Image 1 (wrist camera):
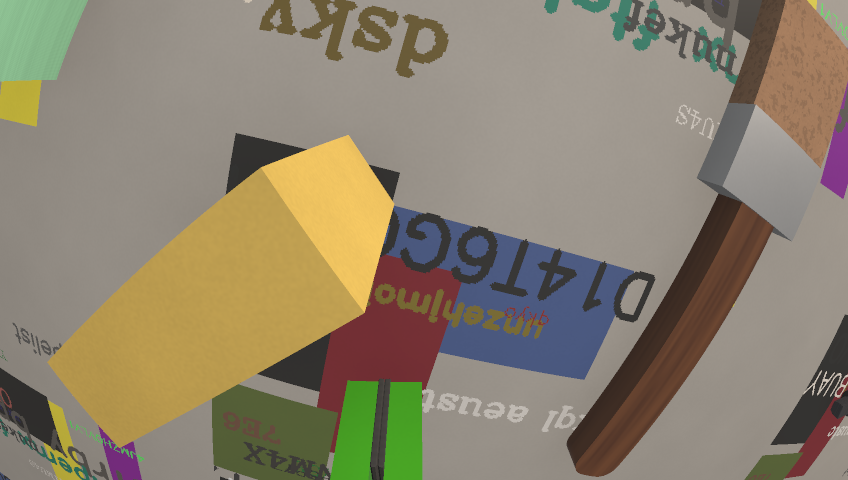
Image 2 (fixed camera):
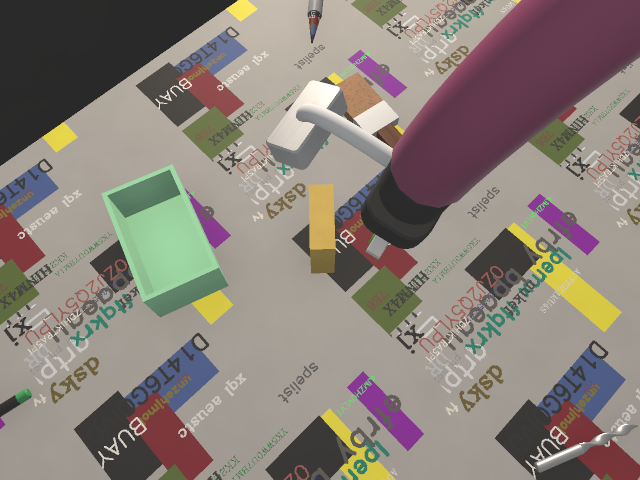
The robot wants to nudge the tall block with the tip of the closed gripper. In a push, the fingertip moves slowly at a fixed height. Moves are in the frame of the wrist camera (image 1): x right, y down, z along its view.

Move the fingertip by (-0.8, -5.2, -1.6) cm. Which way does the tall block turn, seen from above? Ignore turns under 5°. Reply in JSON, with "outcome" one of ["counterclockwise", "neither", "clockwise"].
{"outcome": "counterclockwise"}

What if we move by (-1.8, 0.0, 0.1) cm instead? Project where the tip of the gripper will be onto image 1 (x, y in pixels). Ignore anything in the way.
(324, 387)

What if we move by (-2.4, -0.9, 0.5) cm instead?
(308, 353)
